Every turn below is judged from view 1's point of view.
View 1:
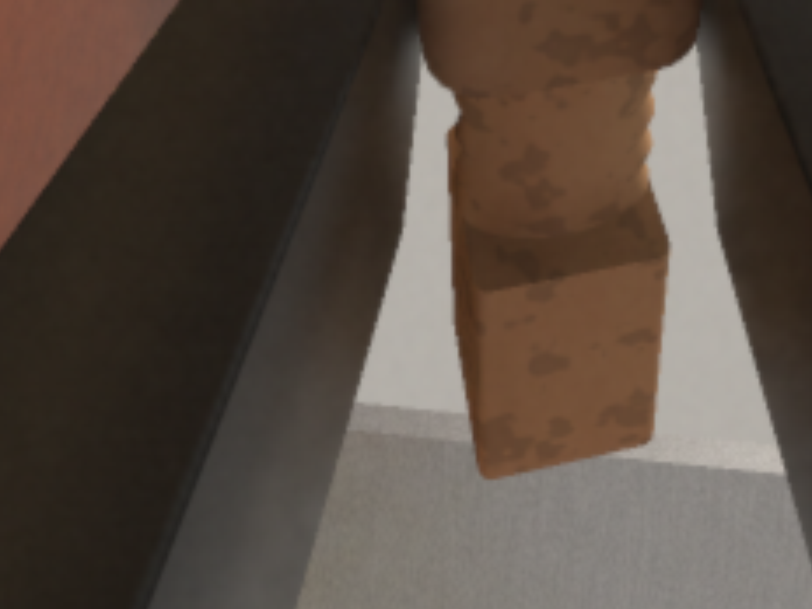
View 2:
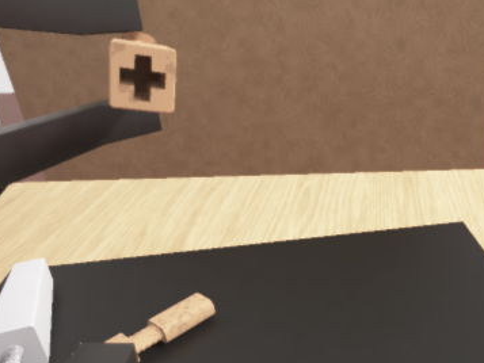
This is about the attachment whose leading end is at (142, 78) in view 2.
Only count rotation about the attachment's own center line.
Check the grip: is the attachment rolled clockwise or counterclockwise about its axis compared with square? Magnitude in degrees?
13° counterclockwise
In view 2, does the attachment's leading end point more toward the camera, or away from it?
Toward
